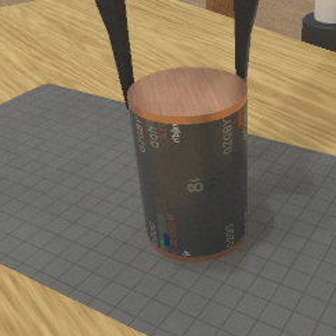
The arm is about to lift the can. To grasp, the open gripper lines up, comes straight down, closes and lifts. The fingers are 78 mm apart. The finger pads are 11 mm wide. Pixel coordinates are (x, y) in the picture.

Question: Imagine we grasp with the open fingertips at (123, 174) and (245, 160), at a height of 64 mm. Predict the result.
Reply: A finger hits the can on the way in.
